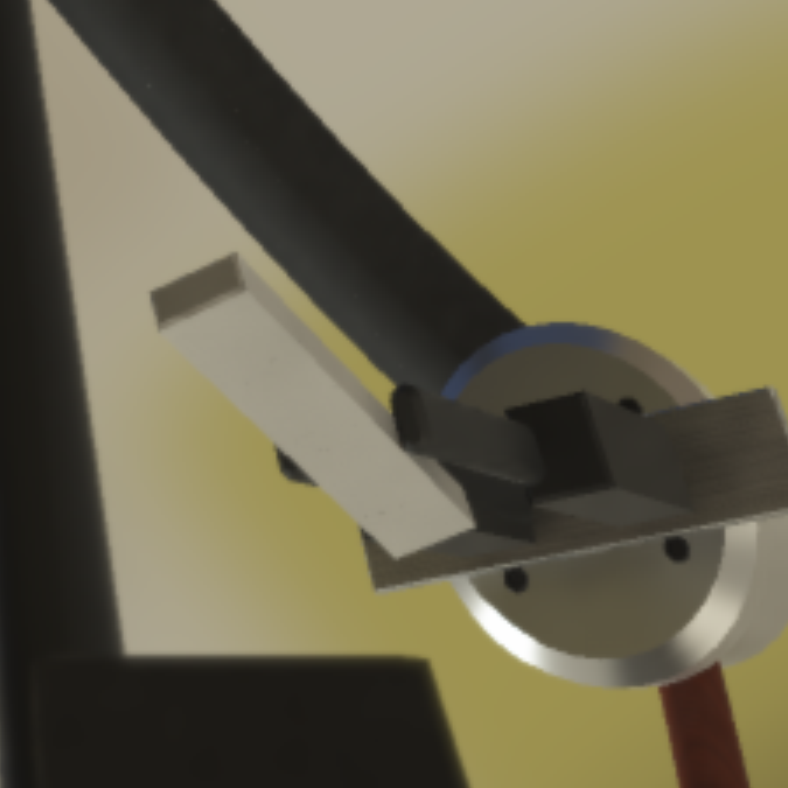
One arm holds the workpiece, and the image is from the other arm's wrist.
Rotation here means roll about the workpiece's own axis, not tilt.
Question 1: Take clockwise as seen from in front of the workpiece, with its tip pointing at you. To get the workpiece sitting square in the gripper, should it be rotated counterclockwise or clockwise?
clockwise
